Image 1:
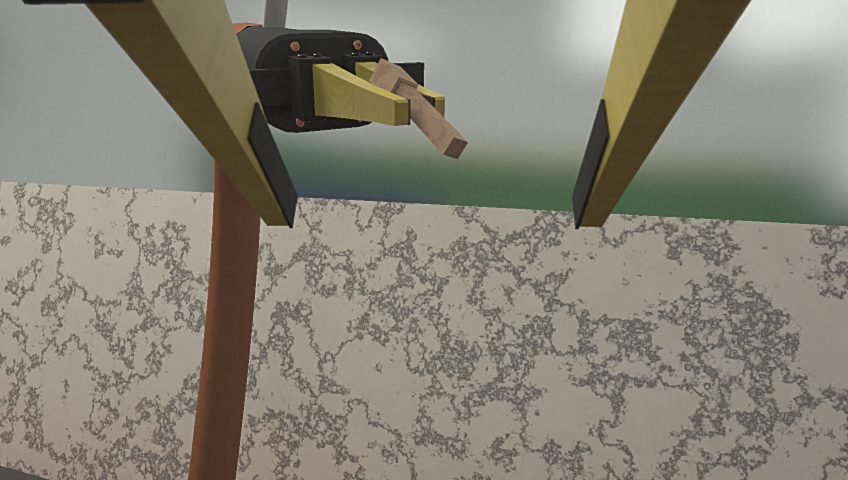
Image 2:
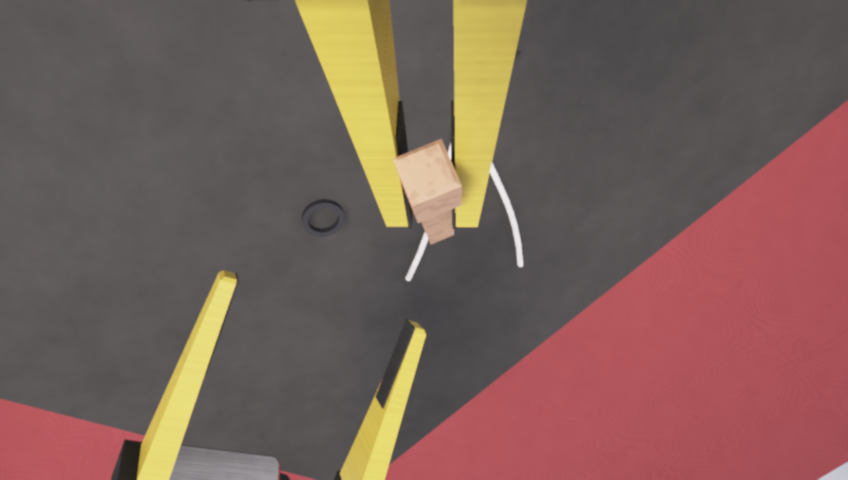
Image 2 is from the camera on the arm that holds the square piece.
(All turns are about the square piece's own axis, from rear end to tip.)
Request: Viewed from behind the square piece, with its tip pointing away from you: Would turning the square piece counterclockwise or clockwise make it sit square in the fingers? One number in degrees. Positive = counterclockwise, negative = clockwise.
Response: -23
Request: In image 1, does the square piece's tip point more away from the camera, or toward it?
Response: Toward
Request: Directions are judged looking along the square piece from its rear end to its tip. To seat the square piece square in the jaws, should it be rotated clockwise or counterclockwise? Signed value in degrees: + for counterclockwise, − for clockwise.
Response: -23
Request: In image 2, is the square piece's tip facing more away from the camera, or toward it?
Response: Away
